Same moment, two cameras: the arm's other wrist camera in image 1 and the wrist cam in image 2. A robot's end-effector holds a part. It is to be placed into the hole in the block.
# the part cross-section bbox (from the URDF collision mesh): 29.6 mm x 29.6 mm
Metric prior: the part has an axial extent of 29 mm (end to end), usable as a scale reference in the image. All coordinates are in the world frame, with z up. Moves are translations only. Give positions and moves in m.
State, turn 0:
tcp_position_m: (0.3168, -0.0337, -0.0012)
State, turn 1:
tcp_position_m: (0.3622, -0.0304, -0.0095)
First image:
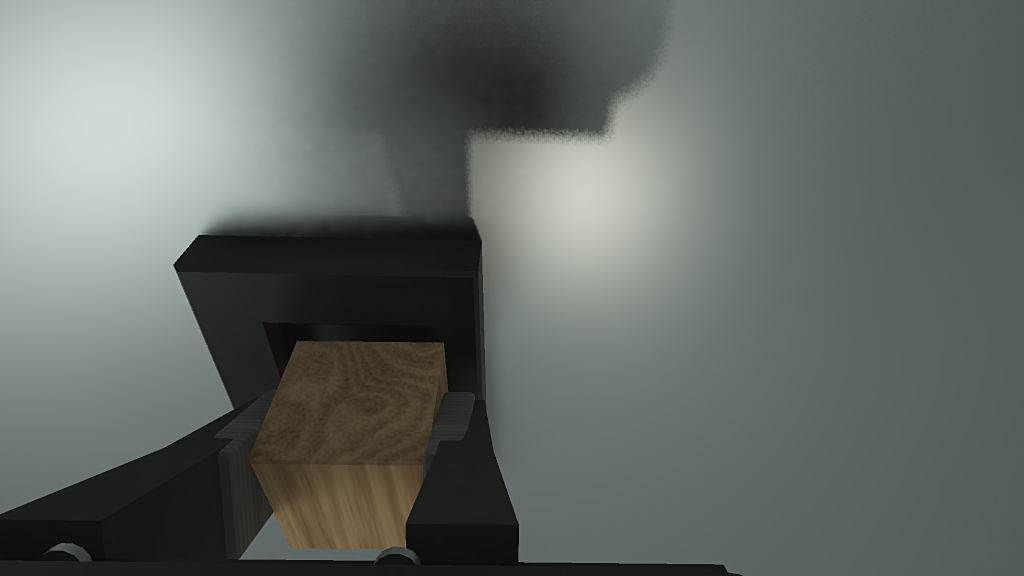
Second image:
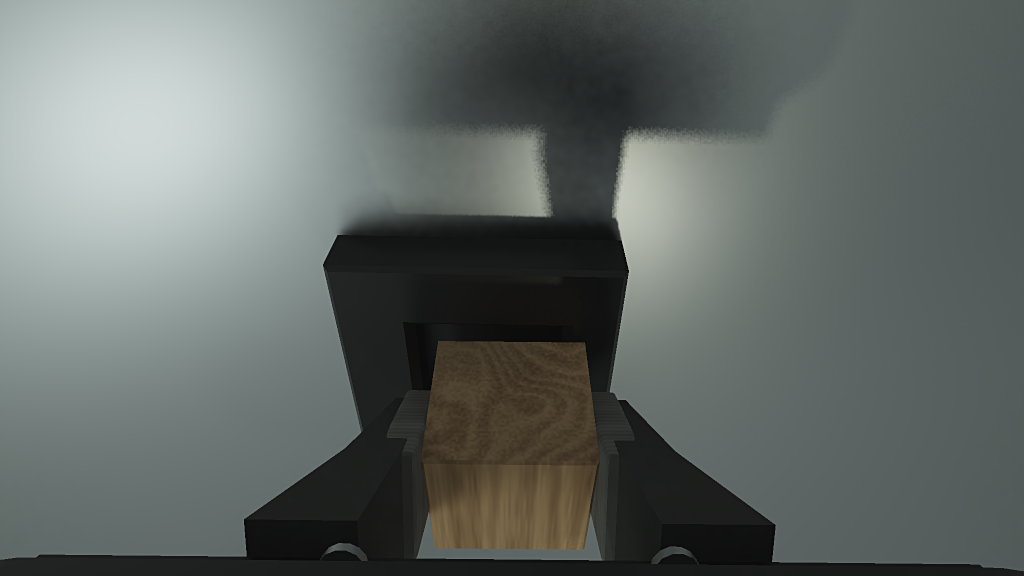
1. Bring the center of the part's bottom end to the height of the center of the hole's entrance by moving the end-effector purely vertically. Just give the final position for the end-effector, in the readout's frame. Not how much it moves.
(0.3622, -0.0304, -0.0105)
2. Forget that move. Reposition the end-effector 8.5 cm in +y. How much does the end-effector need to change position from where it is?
(0.0000, 0.0850, 0.0000)
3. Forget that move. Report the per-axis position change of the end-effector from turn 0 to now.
(0.0454, 0.0033, -0.0083)
